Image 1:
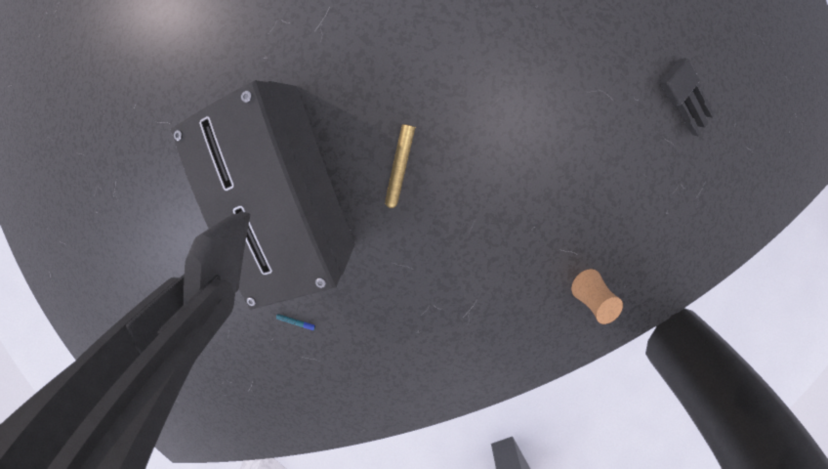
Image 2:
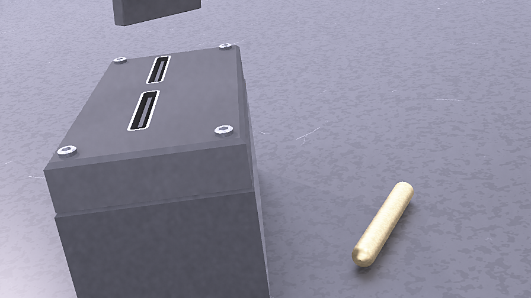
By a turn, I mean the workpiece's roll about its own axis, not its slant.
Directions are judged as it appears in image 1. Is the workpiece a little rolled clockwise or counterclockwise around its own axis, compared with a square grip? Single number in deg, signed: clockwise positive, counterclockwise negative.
19.2
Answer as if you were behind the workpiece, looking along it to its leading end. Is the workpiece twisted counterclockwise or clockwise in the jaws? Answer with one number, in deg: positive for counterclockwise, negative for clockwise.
-19.2
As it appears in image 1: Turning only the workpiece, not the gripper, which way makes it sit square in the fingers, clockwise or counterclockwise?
counterclockwise
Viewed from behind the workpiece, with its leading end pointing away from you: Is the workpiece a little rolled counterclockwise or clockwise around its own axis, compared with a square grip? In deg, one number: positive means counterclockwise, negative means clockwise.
-19.2
